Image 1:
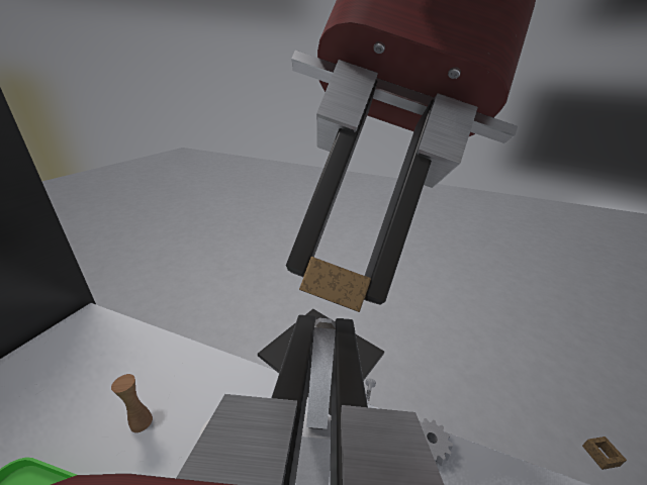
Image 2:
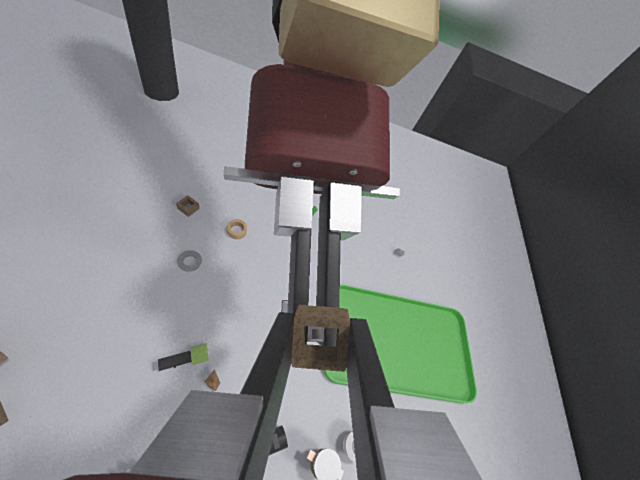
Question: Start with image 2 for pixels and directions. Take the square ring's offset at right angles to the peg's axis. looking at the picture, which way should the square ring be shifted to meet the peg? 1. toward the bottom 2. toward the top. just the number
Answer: 1
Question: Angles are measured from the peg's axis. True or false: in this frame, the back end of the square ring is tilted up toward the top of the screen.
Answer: False
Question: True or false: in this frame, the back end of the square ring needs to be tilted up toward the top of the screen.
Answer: True
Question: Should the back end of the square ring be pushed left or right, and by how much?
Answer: Right, 16.0°
